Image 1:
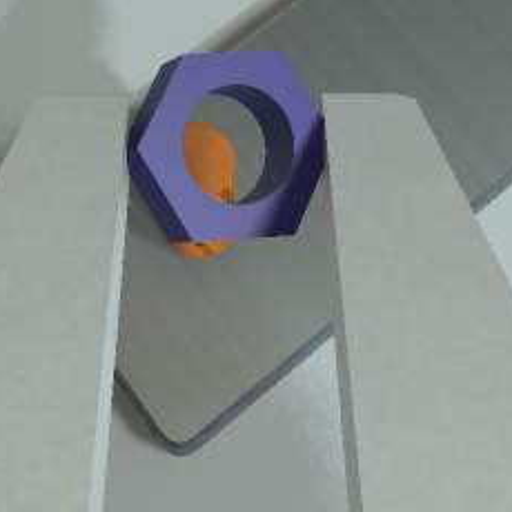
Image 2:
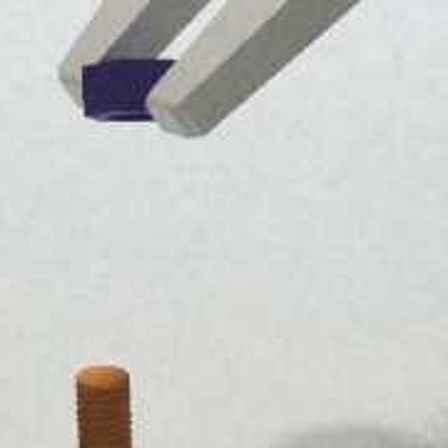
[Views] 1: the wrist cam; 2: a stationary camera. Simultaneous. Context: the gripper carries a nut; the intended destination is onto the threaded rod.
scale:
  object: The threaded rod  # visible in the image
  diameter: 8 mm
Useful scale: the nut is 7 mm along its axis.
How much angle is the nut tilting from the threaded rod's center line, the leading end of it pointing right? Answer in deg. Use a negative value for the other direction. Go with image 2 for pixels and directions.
0

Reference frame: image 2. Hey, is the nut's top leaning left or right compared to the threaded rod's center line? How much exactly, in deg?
0 degrees

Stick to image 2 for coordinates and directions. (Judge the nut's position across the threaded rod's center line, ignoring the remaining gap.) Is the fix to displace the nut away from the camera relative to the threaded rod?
No

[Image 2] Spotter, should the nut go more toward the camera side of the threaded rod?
Yes

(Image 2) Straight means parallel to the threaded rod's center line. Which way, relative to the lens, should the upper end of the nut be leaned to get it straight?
Toward the lens
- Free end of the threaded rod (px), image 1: (194, 161)
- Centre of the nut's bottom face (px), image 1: (212, 150)
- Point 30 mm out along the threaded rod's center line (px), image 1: (186, 53)
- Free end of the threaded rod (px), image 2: (102, 374)
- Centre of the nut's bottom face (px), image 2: (137, 116)
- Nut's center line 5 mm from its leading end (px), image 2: (135, 79)
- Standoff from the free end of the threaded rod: 34.4 mm
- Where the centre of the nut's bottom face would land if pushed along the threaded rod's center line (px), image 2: (144, 354)
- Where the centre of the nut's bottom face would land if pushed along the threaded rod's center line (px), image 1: (216, 258)

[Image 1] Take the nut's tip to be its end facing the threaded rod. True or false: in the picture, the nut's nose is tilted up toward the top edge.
True
